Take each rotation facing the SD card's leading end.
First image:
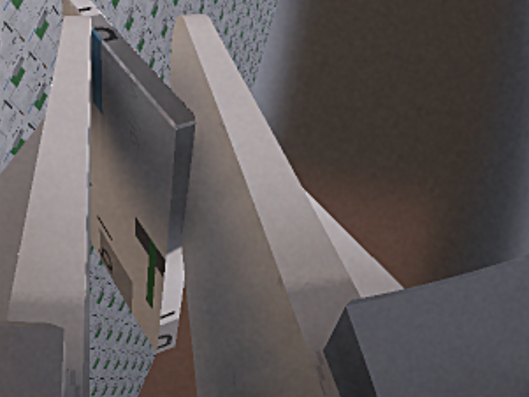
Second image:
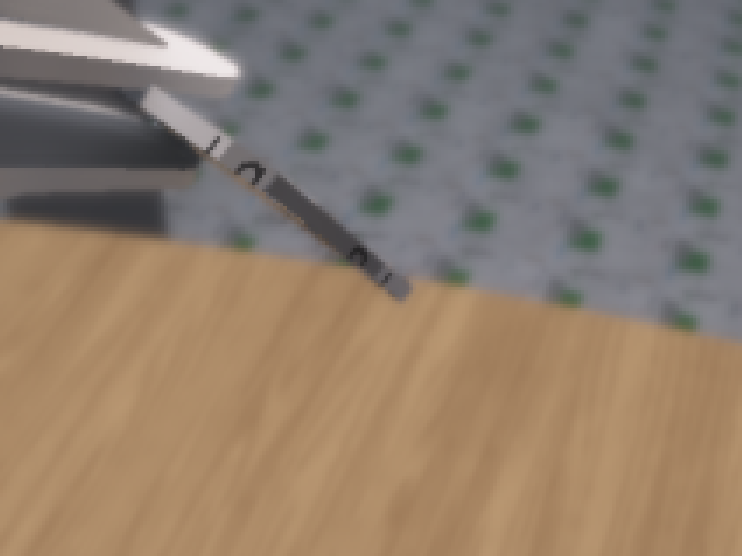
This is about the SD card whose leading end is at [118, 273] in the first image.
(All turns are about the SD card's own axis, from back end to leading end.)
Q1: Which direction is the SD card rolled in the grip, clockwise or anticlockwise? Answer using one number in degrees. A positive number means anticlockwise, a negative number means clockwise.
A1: -22
